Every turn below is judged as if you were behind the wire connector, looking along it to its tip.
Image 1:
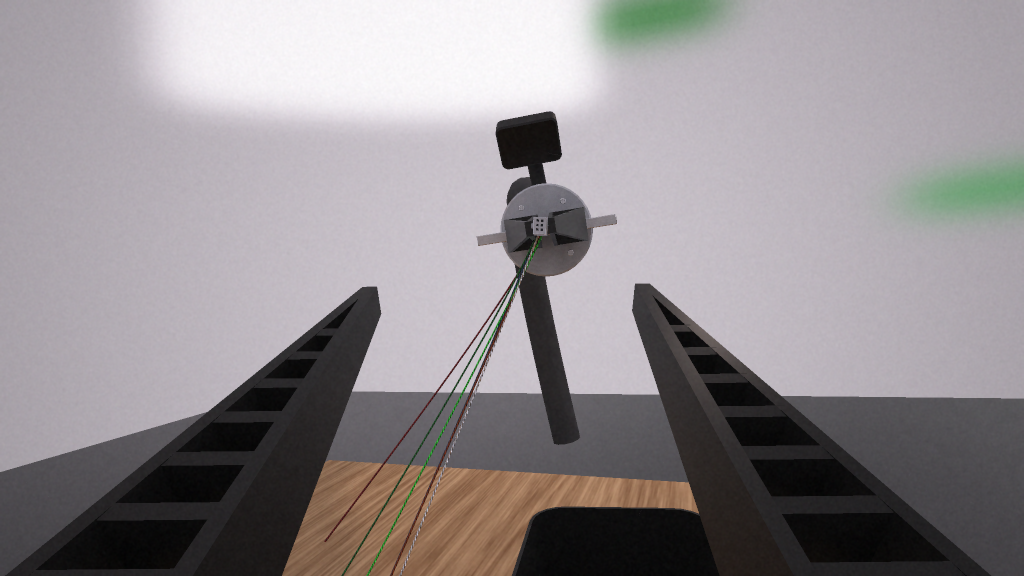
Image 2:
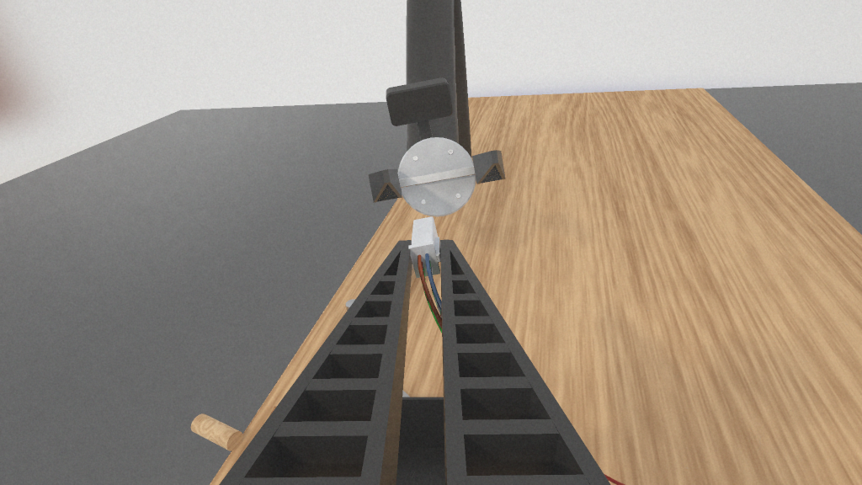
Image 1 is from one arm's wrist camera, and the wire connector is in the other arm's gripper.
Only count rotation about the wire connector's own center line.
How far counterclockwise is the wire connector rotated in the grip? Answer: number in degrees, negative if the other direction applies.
11.1
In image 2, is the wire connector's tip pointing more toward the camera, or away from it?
away
